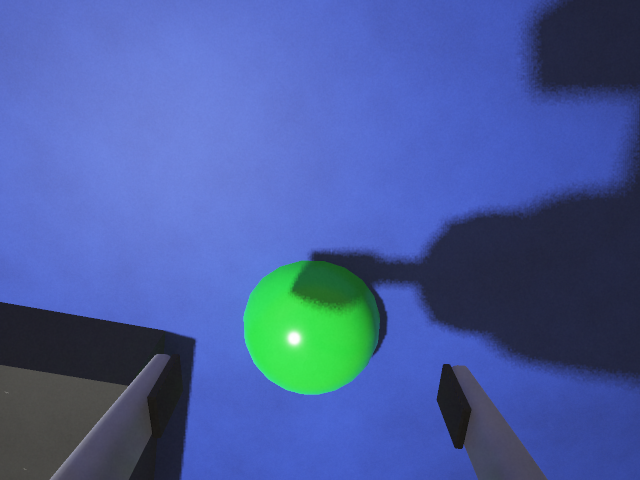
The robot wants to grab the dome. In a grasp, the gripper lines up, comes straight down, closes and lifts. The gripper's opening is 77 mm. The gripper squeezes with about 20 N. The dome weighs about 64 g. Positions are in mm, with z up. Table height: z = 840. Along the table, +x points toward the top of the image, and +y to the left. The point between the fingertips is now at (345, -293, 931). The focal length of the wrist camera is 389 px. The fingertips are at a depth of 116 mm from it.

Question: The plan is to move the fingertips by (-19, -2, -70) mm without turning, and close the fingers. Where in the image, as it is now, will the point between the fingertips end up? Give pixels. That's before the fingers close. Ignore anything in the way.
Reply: (319, 310)

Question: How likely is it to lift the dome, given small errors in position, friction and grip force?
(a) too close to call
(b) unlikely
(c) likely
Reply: a

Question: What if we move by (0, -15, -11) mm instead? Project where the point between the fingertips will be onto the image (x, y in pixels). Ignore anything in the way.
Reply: (357, 353)

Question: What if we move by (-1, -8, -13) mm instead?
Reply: (336, 354)

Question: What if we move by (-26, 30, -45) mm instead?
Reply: (243, 355)
